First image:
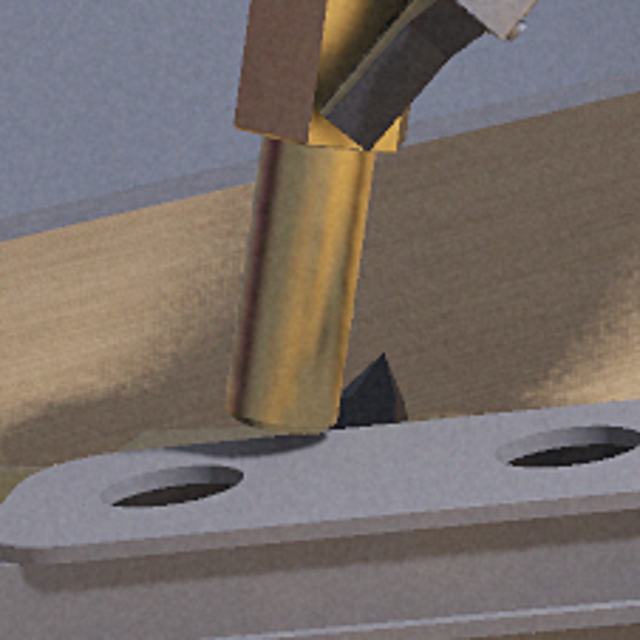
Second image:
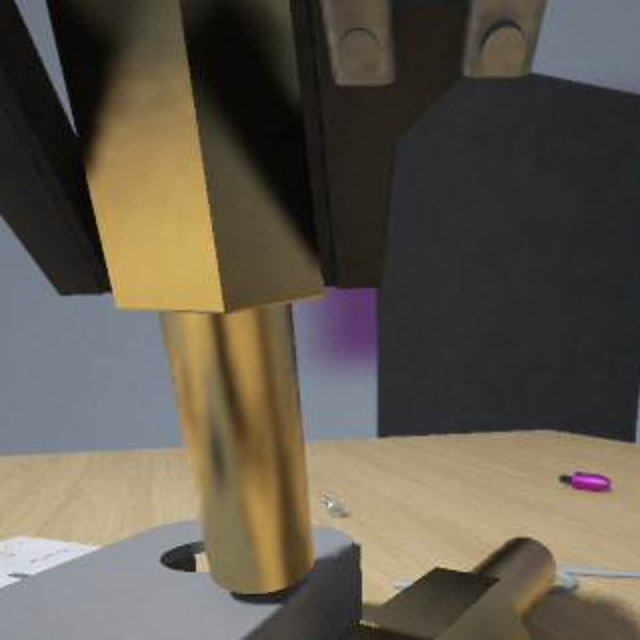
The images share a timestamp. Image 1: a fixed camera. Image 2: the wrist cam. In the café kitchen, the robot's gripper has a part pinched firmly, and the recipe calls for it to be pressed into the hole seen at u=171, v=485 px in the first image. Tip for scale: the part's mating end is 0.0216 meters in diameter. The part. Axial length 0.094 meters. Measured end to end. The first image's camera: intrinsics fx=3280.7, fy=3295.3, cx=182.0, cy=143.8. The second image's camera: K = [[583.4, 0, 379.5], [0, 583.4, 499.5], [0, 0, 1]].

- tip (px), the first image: [279, 422]
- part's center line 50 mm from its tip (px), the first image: [316, 163]
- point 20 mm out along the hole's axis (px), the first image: [155, 380]
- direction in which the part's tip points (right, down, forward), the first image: [-0.13, 0.98, 0.13]
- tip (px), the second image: [263, 568]
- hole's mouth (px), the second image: [217, 553]
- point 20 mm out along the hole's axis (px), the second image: [211, 475]
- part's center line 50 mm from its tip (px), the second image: [229, 326]
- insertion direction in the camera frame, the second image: [0.00, 0.97, 0.22]
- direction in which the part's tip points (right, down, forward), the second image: [0.02, 0.87, 0.48]
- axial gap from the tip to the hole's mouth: 4.3 mm
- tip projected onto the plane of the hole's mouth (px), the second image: [264, 588]
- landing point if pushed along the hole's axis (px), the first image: [282, 444]
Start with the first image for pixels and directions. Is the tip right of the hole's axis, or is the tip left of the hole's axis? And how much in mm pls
right, 21.8 mm
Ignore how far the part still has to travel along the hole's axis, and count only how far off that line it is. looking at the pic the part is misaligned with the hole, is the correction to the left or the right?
to the left
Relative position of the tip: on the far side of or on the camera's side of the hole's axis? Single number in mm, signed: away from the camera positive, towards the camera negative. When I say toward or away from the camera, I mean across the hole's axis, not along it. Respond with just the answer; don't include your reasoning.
18.7
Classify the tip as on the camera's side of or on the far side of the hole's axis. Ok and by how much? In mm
far side, 18.7 mm
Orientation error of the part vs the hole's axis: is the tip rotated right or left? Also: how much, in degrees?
left, 16°
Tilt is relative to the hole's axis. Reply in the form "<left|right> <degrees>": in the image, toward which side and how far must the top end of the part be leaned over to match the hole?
left 16
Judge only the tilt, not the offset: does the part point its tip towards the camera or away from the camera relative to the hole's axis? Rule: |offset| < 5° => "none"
none
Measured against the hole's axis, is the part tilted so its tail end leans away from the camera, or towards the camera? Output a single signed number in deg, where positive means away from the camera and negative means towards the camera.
1
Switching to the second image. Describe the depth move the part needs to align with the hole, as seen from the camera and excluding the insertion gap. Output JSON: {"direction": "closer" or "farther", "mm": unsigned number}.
{"direction": "farther", "mm": 26.8}
